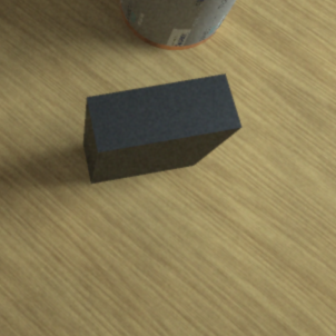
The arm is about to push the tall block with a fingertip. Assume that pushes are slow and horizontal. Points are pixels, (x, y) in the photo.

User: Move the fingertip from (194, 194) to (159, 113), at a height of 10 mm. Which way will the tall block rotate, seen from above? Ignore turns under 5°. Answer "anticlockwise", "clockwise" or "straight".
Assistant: anticlockwise
